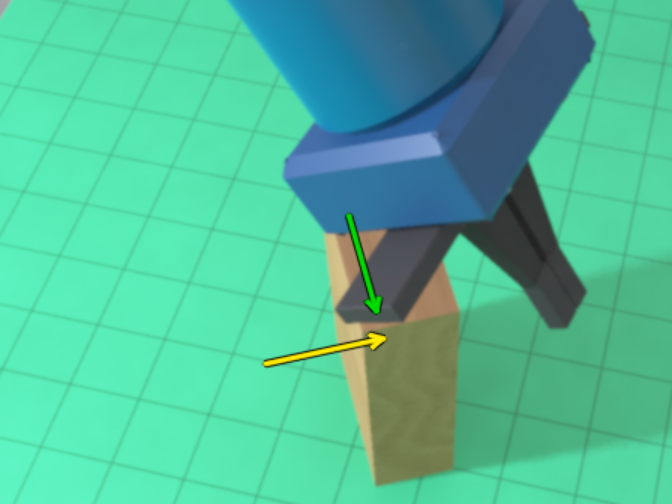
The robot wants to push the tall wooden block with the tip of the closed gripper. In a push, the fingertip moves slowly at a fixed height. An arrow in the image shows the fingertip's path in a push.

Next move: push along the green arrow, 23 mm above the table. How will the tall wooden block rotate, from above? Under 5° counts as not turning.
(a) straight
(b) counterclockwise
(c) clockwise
a
